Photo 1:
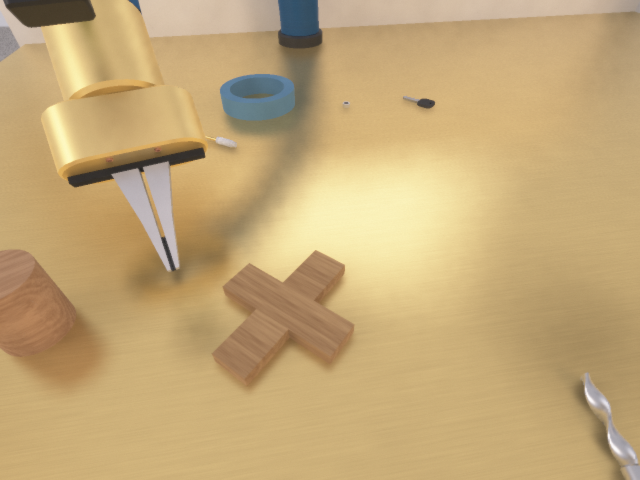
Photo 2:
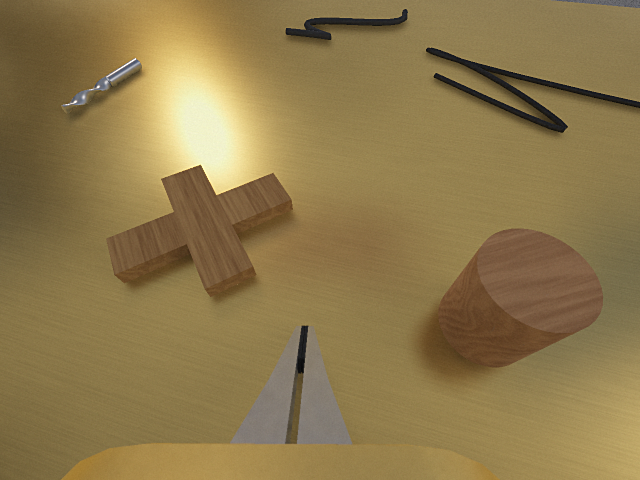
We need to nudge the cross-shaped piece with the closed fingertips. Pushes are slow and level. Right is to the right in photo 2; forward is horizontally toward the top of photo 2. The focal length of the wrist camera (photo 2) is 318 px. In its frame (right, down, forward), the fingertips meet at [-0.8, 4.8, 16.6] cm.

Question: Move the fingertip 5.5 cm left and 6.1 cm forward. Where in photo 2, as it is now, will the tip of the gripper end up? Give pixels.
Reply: [221, 237]

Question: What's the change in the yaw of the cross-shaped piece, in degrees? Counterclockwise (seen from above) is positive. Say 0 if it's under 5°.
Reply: 0
